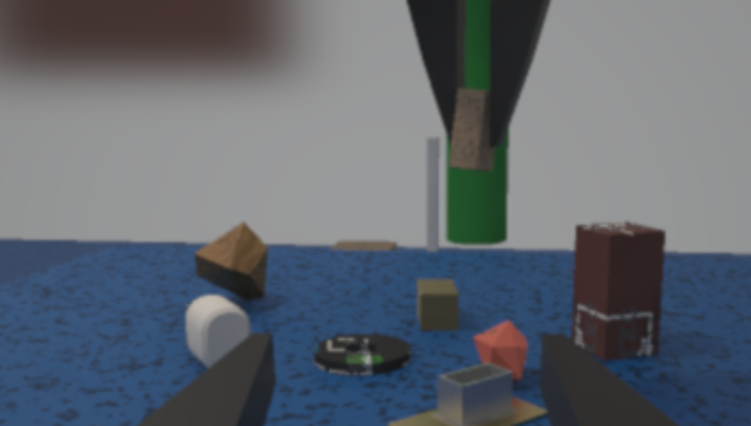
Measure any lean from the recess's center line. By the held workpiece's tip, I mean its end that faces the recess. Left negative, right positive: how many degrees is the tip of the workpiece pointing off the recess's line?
-6°
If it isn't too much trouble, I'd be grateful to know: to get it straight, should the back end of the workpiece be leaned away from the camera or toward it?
Toward
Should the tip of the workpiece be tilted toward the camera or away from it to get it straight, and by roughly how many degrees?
Away from the camera, 5°
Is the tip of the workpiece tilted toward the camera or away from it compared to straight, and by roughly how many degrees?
Toward the camera, 5°
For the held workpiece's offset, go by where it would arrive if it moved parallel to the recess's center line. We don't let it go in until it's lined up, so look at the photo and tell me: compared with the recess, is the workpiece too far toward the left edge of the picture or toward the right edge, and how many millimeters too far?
Toward the left edge, 2.9 mm
